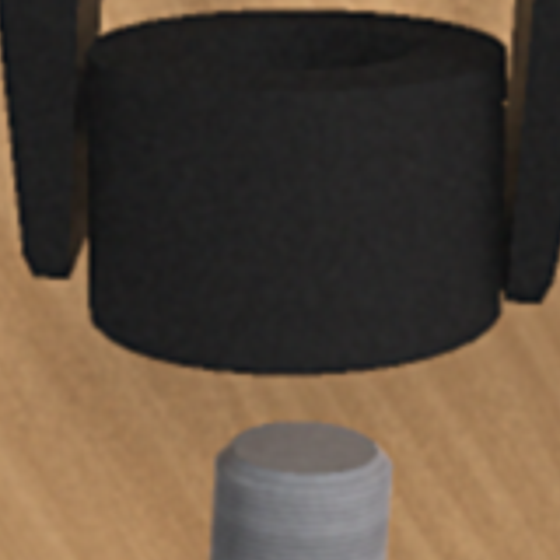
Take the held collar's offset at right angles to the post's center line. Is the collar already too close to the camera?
Yes
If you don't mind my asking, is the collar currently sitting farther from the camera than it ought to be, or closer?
closer
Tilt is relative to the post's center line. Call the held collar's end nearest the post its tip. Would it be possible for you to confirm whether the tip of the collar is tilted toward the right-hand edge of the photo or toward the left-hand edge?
It is tilted toward the right-hand edge.
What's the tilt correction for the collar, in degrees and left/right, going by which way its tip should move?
3° left
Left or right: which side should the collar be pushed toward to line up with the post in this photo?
right
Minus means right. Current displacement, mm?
1 mm
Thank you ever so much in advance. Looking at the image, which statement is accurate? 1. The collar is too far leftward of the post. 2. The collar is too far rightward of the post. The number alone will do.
1
